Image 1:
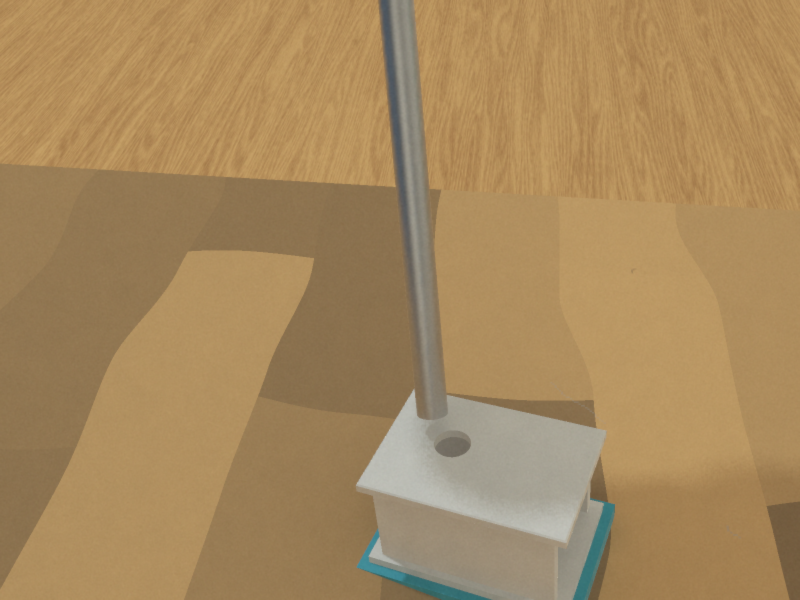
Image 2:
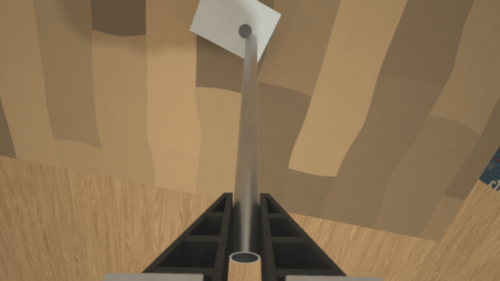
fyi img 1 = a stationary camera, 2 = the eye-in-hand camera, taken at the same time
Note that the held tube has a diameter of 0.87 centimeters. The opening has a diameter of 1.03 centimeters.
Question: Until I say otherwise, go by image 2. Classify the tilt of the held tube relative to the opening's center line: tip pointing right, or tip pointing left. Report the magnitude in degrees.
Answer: Right, 1°
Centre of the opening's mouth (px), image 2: (245, 31)
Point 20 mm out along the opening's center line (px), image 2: (244, 31)
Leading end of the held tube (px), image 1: (432, 413)
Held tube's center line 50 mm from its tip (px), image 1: (416, 237)
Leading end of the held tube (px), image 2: (251, 40)
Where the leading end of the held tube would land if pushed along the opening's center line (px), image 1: (434, 429)
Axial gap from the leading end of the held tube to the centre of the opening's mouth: 6 mm
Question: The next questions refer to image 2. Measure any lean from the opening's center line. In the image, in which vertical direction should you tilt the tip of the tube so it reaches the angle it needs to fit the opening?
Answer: Down
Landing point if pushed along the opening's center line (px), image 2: (251, 40)
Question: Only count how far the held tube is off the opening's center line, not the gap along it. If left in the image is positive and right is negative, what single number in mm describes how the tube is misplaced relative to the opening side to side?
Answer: -5 mm
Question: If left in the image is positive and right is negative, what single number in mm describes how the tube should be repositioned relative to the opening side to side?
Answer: +5 mm
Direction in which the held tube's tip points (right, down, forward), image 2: [0.02, -0.70, 0.72]
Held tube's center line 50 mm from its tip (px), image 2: (250, 73)
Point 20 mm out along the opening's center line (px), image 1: (447, 389)
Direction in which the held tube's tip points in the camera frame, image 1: [0.09, 0.95, 0.30]
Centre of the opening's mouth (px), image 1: (452, 443)
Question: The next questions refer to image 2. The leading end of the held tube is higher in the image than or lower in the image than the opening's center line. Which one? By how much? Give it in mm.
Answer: Lower, 6 mm
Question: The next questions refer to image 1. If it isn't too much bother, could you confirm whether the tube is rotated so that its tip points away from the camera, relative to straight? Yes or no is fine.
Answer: No
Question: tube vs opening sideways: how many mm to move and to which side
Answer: 5 mm, right
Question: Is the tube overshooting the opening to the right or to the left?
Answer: left
